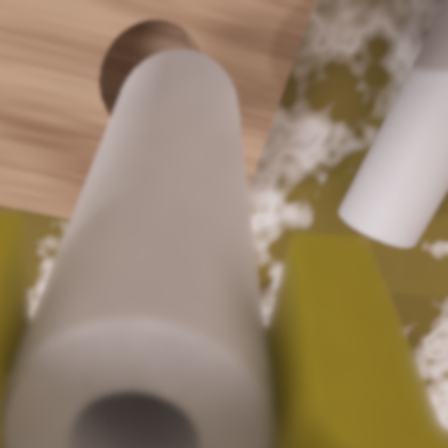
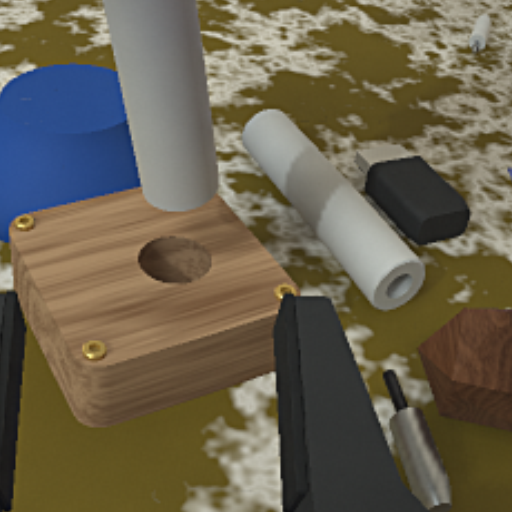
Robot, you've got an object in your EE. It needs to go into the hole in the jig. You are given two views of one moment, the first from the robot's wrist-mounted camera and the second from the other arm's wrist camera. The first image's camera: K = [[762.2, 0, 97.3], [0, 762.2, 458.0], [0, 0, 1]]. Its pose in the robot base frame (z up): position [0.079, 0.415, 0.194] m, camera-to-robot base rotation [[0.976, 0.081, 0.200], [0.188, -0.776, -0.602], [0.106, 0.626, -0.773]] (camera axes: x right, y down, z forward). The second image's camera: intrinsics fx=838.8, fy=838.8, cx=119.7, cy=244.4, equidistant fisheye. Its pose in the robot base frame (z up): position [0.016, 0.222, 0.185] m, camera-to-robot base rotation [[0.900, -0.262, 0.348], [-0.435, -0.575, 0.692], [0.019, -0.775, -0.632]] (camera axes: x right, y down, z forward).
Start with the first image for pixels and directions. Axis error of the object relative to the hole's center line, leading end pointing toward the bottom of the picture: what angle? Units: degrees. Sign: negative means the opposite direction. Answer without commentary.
1
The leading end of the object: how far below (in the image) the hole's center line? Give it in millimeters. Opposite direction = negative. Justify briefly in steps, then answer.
Leading end at [177, 116], hole at [152, 80]
Gap along the axis ≈ 26.9 mm
Pushed straight in, it lands at [152, 79]
Its miss has a component of 0.2 px toward the top of the picture
Scale that way ≈ 5.34 px/mm
Offset = 0.2 / 5.34 = 0.0 mm
=> 0.0
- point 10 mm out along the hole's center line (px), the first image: [160, 92]
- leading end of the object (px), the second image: [180, 184]
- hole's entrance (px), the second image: [174, 259]
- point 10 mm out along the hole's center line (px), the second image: [177, 232]
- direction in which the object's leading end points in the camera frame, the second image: [0.17, 0.68, 0.71]
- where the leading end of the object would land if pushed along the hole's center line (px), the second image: [174, 259]
